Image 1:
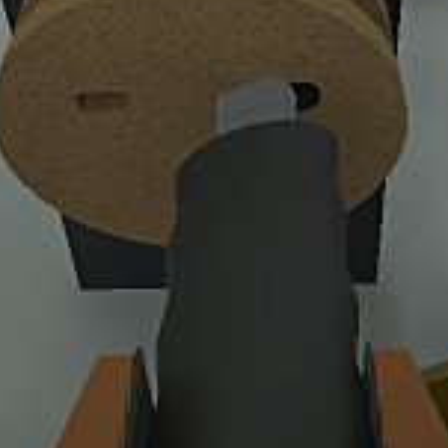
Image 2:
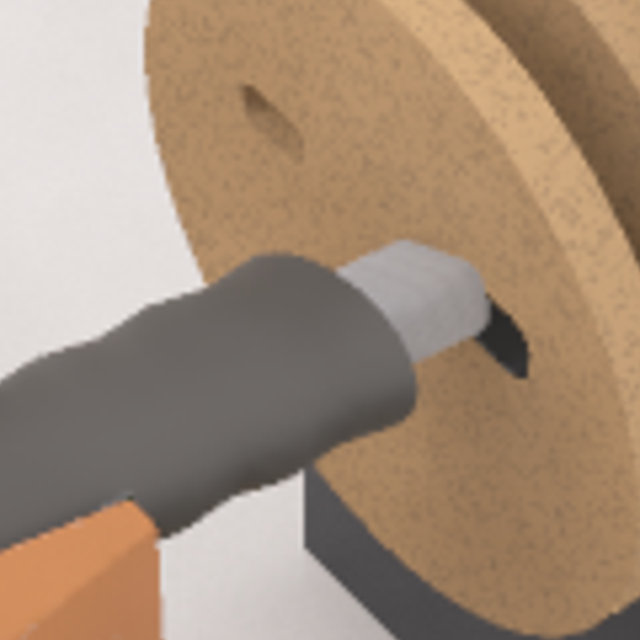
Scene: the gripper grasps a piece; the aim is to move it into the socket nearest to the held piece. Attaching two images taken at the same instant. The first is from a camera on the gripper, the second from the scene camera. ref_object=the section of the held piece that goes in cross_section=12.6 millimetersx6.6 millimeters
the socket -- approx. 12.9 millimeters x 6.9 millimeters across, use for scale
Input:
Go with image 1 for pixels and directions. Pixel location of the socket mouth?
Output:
[279, 97]
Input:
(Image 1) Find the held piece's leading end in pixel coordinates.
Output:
[255, 96]
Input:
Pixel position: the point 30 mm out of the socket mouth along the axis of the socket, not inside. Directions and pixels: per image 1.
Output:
[286, 293]
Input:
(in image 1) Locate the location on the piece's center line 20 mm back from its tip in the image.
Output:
[255, 205]
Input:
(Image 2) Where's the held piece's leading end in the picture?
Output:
[443, 283]
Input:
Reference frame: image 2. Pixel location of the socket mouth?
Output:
[480, 317]
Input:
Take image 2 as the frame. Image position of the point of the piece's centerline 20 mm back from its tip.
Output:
[262, 370]
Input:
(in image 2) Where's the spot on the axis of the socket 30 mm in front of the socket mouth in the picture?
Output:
[205, 482]
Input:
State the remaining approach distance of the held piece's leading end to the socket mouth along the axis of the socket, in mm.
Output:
1.0 mm
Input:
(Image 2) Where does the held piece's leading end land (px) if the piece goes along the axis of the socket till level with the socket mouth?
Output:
[452, 278]
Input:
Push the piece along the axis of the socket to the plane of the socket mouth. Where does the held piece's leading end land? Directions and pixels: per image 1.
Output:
[255, 91]
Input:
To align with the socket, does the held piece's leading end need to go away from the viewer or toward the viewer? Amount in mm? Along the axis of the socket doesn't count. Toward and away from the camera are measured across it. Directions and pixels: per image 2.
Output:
0.9 mm toward
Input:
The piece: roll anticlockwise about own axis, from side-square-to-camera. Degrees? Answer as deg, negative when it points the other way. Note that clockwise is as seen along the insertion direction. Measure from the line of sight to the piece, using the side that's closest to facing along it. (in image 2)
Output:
-28.2
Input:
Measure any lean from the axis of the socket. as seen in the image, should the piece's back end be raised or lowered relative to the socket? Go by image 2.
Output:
it should be lowered.
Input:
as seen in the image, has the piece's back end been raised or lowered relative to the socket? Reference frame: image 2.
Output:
it's been raised.
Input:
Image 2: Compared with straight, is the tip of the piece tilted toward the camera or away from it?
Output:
The tip is tilted 6.5° away from the camera.
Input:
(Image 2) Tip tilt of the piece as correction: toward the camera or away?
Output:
As correction, the tip should be tilted 6.5° toward the camera.
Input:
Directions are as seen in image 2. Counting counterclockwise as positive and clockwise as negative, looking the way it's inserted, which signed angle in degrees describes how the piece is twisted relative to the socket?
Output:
24.6°
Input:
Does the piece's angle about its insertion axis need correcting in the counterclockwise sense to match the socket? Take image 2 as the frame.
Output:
No.
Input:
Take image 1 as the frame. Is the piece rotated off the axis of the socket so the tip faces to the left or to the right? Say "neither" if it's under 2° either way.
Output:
neither
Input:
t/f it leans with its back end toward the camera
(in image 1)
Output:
true
